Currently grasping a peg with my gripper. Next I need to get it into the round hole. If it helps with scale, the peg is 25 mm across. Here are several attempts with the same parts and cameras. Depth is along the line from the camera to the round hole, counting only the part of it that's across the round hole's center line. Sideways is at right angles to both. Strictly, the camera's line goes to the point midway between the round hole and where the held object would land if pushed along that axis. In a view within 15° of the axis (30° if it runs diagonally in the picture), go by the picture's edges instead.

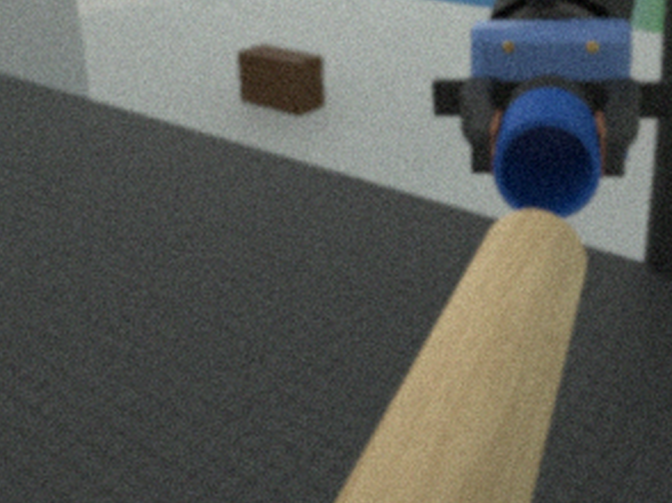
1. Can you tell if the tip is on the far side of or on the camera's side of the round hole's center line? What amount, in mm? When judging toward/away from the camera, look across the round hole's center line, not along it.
5.1 mm to the far side

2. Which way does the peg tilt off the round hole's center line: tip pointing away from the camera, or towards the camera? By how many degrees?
0.3 deg towards

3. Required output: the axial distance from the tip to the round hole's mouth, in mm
52.8

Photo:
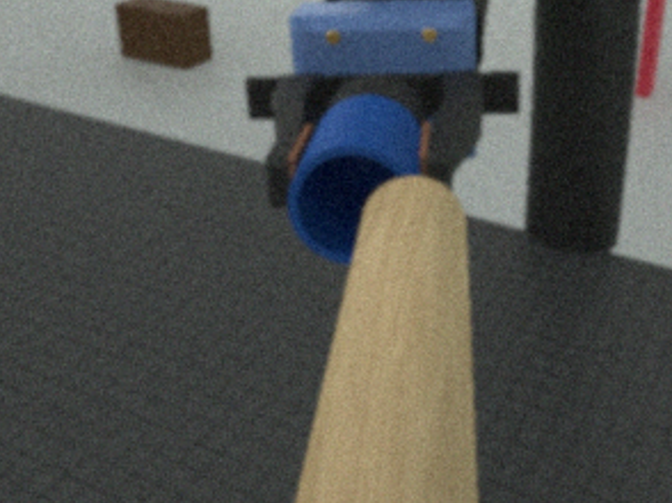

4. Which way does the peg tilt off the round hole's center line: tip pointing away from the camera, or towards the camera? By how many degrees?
0.1 deg away

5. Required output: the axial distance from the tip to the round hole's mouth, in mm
7.4

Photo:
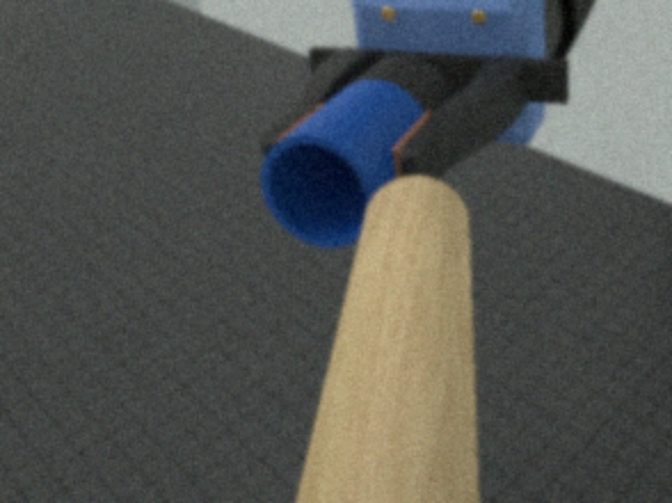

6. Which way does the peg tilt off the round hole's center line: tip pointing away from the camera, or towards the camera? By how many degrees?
14.6 deg away

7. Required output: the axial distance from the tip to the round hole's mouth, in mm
6.6

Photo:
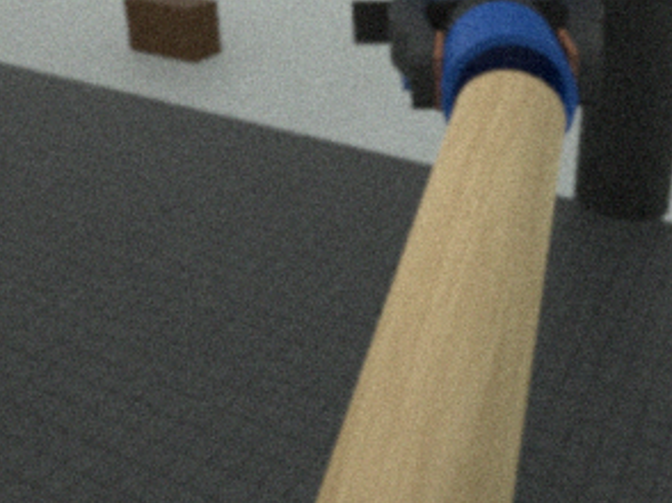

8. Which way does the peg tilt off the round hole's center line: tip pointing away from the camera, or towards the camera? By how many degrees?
13.4 deg towards

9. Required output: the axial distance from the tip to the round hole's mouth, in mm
13.0

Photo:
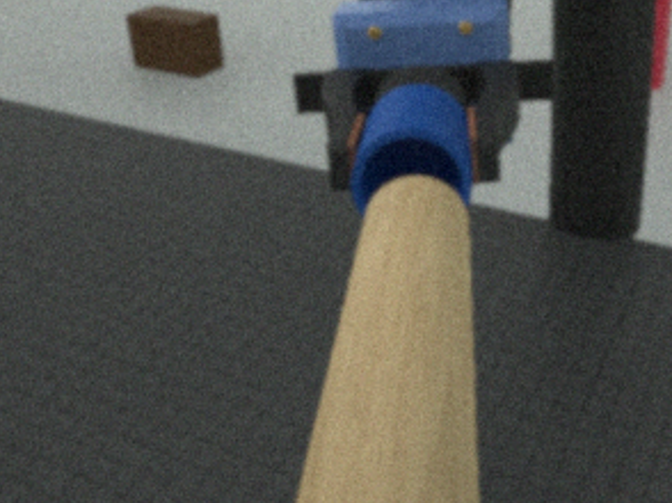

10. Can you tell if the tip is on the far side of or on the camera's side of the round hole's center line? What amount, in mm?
0.6 mm to the camera's side

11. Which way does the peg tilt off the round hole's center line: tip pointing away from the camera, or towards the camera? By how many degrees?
0.0 deg

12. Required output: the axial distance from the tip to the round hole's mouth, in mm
23.4
